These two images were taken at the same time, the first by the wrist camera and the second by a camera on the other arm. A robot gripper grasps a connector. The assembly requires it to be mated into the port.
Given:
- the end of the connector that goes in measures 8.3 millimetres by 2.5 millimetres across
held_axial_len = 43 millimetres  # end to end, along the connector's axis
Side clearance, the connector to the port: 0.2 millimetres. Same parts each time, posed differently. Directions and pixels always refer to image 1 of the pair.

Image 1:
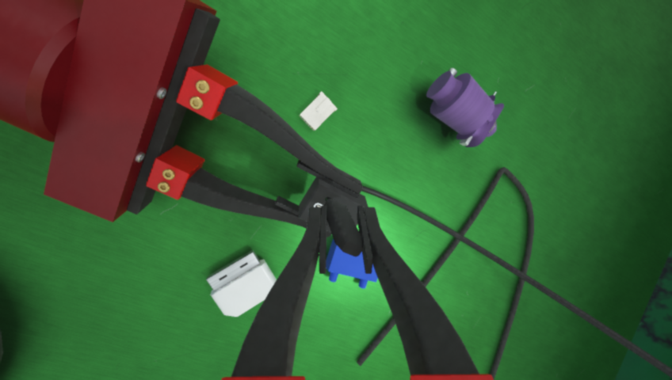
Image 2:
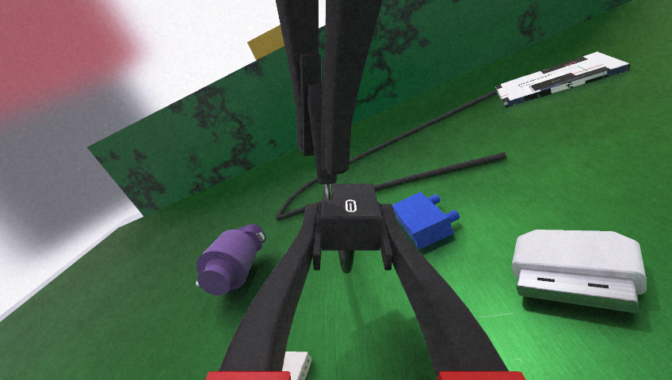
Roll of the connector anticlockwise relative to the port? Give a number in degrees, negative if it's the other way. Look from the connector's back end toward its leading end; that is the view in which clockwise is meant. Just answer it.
-1
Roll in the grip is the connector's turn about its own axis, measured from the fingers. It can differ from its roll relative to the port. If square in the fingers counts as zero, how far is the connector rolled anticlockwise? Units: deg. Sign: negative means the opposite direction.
-31
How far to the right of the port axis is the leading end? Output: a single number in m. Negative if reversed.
0.0053
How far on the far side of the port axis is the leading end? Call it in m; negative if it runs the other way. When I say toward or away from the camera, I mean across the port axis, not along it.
-0.0068
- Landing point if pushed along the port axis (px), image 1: (331, 197)
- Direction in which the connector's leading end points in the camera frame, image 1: [-0.19, -0.40, 0.90]

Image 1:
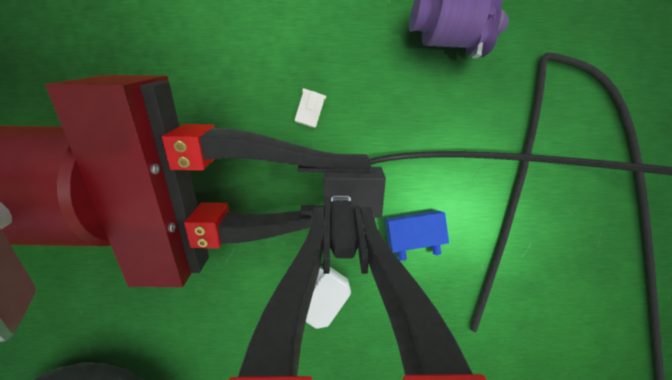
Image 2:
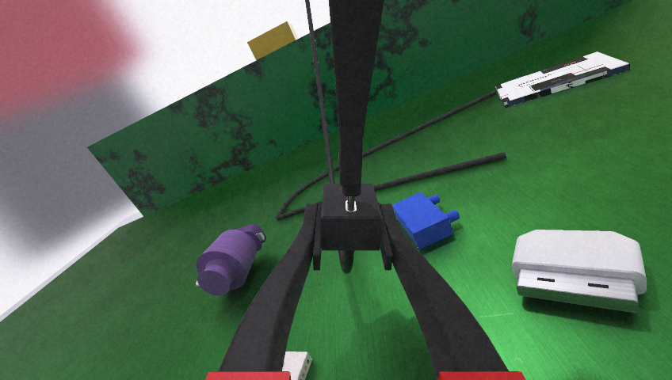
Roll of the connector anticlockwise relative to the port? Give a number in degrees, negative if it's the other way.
0
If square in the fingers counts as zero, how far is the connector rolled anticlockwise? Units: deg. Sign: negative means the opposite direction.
0
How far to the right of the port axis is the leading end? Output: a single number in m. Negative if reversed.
0.0000
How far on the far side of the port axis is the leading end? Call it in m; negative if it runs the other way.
0.0000
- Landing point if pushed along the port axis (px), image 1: (340, 199)
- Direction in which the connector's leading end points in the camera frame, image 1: [-0.02, -0.45, 0.89]

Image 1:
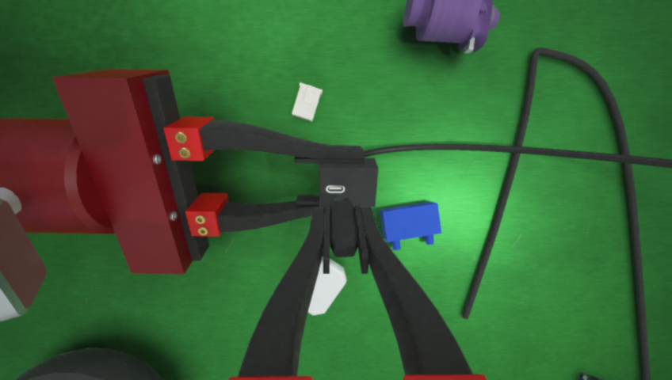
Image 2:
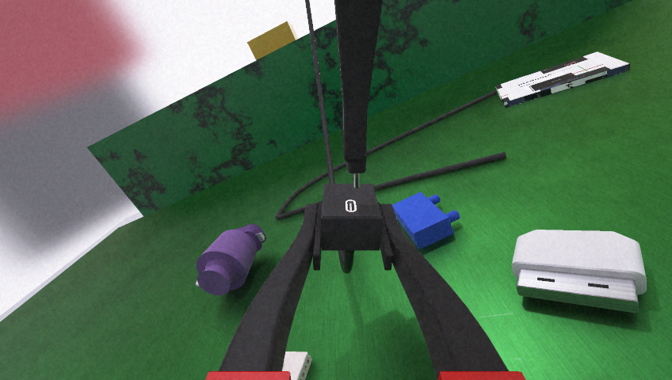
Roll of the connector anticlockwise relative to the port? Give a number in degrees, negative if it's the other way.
3
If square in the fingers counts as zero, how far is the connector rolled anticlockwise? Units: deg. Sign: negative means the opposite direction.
3
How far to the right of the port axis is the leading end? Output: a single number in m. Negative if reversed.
0.0026
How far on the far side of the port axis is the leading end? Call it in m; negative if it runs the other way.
0.0022
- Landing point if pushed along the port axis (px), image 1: (340, 192)
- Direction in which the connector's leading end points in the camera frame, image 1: [-0.02, -0.43, 0.90]

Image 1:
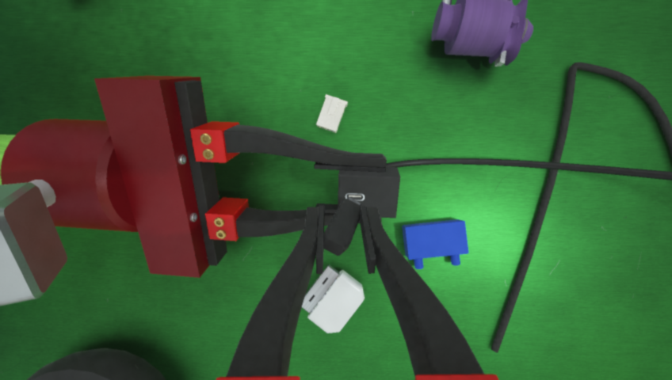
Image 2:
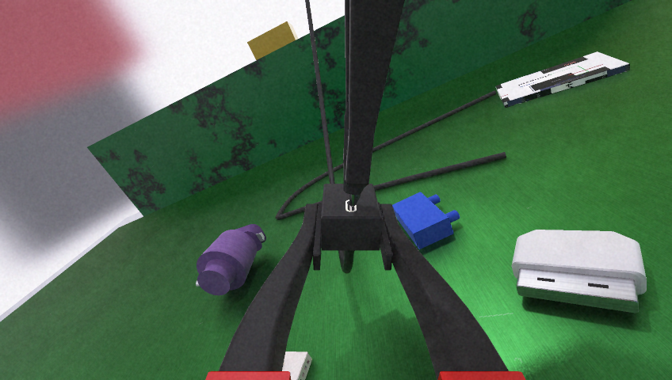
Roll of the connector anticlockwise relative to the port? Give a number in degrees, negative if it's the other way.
-22
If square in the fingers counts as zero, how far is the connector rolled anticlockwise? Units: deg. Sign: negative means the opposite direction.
-23
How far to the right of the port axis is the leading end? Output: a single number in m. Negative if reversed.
-0.0004
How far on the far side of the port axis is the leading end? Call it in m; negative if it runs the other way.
0.0016
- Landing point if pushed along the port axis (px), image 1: (354, 199)
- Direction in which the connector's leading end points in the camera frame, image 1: [0.24, -0.38, 0.89]
